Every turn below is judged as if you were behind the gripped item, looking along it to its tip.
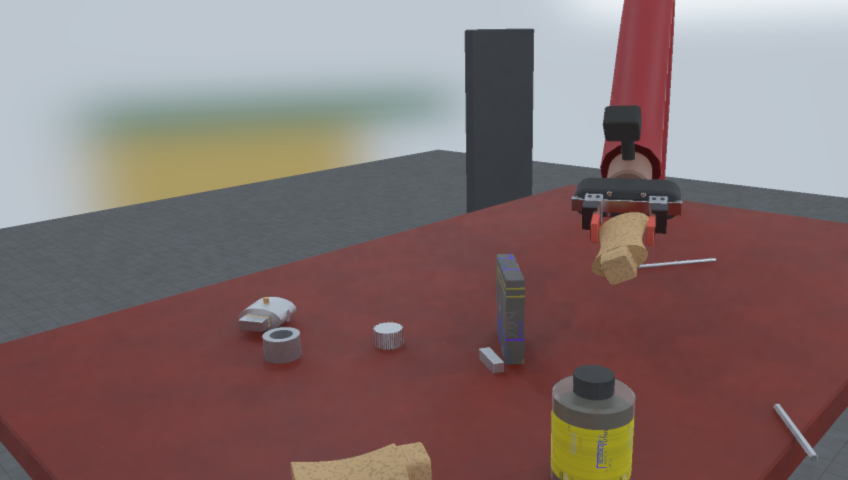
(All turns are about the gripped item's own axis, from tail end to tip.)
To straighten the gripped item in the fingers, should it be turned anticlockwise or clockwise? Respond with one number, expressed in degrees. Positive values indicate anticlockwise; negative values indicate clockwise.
26
